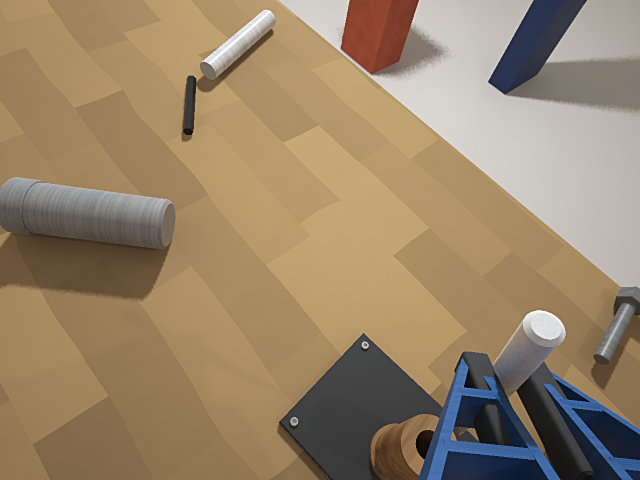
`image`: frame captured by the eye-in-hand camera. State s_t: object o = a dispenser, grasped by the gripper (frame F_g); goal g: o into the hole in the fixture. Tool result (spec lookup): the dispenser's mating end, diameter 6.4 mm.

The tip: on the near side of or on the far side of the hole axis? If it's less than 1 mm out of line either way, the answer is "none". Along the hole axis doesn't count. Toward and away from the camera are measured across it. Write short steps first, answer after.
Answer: Tip at (459, 432), hole at (429, 445)
Gap along the axis ≈ 29.9 mm
Pushed straight in, it lands at (429, 441)
Its miss has a component of 0.8 px to the far side
Scale that way ≈ 2.31 px/mm
Offset = 0.8 / 2.31 = 0.3 mm
=> none

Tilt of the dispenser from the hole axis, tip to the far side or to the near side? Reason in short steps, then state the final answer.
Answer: Tip at (459, 432)
50 mm back along its center line: (494, 390)
If it were straight, that would be at (544, 407)
The difference has a component of 35.8 px to the near side
At about 3.59 px/mm, that's 35.8 / 3.59 = 10.0 mm
Its rear end leans asin(10.0 / 50) = 12° that way, so its tip points to the far side
=> Far side

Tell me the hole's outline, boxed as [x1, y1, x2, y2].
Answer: [415, 429, 443, 461]

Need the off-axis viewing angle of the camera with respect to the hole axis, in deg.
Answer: 21 degrees

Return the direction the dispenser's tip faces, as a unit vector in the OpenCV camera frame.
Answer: [0.10, 0.58, 0.81]

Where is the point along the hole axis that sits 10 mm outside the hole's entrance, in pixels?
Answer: (438, 443)

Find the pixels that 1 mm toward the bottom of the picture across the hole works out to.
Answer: 2.8

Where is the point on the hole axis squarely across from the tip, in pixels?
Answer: (460, 437)
